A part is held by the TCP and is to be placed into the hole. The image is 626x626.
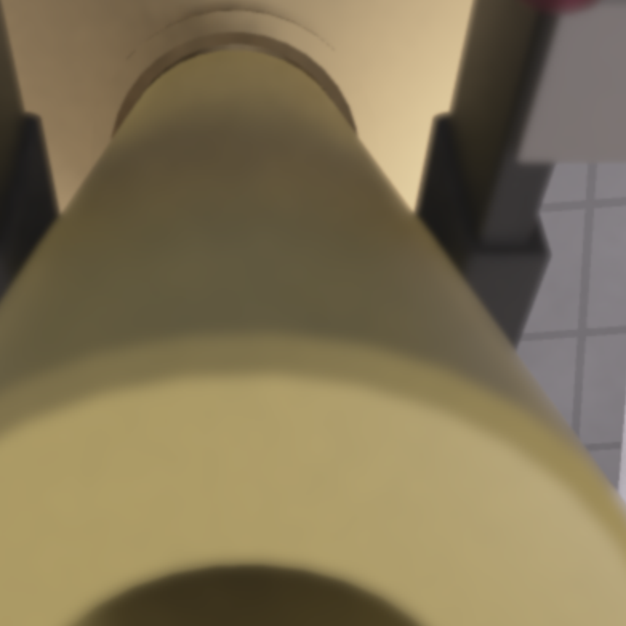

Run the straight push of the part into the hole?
Yes. It's lined up and straight, so guide it straight in.
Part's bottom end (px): (234, 172)
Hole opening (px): (234, 163)
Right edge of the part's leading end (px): (351, 172)
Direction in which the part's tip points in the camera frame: [-0.01, -0.38, 0.93]
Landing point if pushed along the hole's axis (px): (234, 163)
